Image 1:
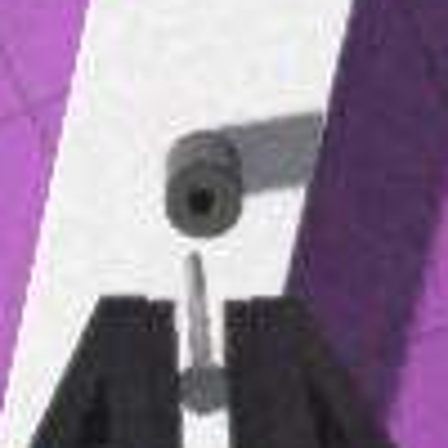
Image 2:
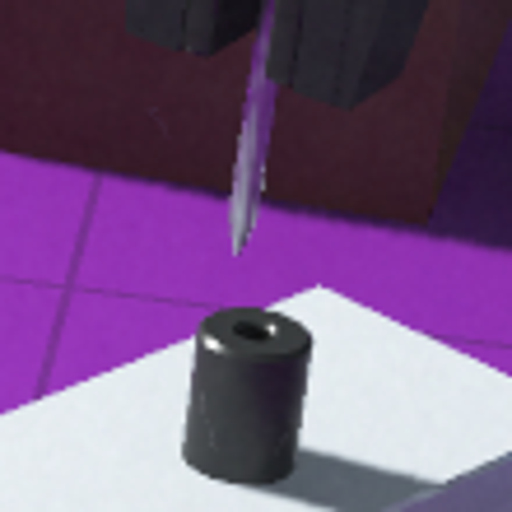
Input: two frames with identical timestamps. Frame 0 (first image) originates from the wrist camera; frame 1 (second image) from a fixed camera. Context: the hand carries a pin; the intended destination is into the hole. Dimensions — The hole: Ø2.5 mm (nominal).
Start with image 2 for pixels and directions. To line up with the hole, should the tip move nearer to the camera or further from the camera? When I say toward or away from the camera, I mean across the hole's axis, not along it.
Further
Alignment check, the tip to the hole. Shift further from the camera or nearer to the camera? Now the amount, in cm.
Further, 0.15 cm
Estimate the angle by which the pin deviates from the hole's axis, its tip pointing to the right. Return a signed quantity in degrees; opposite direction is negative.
-1
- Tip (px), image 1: (192, 250)
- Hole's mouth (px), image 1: (203, 202)
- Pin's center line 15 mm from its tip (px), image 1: (198, 323)
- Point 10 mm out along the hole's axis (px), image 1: (204, 242)
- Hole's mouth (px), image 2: (255, 330)
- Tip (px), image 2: (236, 255)
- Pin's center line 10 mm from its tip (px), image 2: (257, 124)
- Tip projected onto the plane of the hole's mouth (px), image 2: (226, 337)
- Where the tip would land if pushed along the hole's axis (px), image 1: (192, 225)
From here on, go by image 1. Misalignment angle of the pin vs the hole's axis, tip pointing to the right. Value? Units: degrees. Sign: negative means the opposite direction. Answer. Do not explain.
-2
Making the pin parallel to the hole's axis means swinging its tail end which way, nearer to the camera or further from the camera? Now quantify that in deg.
Nearer, 1°
